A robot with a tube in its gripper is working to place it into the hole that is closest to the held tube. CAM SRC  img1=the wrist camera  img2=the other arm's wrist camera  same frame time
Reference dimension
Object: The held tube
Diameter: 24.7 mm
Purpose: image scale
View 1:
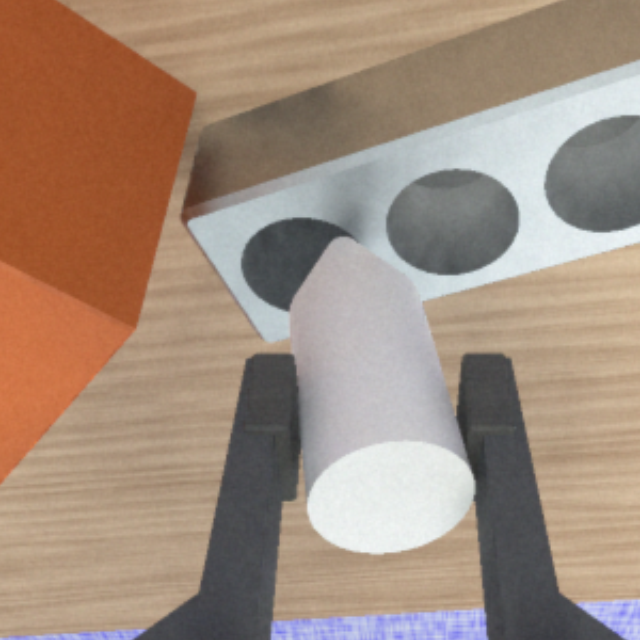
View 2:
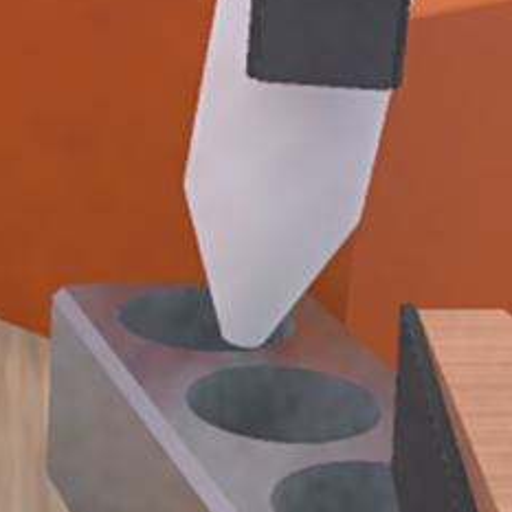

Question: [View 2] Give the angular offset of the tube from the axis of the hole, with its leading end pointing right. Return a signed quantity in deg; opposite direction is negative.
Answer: -6.3
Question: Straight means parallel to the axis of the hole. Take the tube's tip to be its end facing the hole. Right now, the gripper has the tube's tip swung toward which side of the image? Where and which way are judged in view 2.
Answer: Left
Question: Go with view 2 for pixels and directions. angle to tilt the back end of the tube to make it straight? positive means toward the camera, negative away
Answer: -7.9°
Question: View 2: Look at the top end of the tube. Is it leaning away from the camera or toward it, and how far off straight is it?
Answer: Toward the camera, 7.9 degrees
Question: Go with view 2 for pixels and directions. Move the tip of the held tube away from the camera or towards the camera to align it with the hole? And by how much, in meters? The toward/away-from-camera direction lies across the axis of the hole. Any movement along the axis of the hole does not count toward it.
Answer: away, 0.0080 m
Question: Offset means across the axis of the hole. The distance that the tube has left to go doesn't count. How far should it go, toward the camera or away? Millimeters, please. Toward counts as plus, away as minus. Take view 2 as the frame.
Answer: -8.0 mm
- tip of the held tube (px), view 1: (342, 249)
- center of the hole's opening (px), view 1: (305, 268)
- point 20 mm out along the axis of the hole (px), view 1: (299, 337)
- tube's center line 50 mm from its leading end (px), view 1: (376, 422)
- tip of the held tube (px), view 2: (243, 336)
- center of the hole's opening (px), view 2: (205, 318)
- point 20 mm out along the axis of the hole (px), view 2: (215, 188)
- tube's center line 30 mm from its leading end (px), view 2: (283, 146)
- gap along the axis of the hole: 0.0007 m
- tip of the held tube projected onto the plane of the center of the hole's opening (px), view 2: (242, 340)
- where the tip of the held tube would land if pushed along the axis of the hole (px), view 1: (342, 247)
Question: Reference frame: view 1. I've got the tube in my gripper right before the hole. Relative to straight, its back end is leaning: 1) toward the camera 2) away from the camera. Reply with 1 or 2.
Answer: 1
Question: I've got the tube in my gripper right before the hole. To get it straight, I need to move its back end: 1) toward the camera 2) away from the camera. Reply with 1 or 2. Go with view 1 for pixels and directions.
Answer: 2
